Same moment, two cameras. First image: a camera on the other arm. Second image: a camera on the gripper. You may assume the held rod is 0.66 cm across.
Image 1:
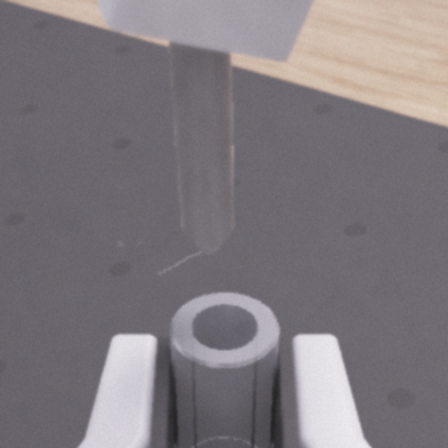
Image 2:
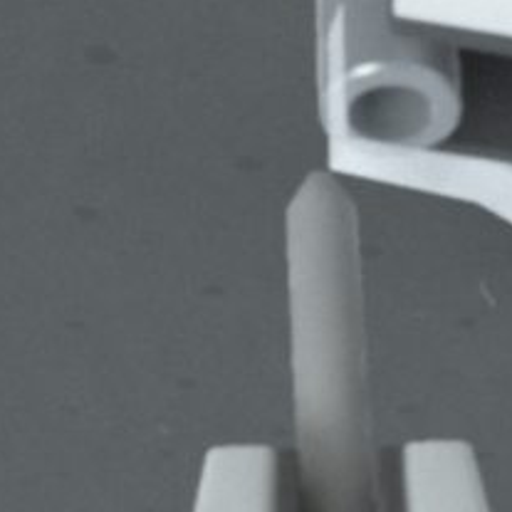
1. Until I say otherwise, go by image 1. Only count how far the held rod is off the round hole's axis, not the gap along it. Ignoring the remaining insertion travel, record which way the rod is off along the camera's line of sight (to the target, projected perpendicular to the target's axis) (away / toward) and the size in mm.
Away, 6.7 mm
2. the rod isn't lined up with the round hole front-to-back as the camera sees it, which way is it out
back, away from the camera
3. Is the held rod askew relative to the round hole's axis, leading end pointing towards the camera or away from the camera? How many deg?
2 degrees away
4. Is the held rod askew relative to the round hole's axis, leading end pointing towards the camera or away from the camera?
away
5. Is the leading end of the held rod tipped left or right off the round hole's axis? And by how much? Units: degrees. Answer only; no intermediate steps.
1 degree right
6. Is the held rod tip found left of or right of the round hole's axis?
left
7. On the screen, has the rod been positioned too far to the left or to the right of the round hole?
It has been positioned too far to the left.
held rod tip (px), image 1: (208, 248)
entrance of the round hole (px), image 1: (224, 326)
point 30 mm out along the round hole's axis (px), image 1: (224, 118)
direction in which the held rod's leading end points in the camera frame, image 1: [0.01, 0.66, 0.75]
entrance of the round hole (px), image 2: (390, 114)
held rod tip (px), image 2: (319, 177)
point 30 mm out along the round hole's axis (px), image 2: (402, 385)
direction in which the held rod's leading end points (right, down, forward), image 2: [-0.06, -0.92, 0.39]
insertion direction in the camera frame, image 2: [-0.03, -0.91, 0.41]
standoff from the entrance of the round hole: 7.2 mm
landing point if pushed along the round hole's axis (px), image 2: (318, 116)
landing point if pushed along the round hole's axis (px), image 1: (209, 291)
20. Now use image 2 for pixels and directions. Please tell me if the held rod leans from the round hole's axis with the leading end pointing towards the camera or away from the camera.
towards
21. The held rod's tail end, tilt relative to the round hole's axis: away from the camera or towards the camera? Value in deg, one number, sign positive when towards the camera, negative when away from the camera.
-2
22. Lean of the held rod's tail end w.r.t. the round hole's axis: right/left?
right
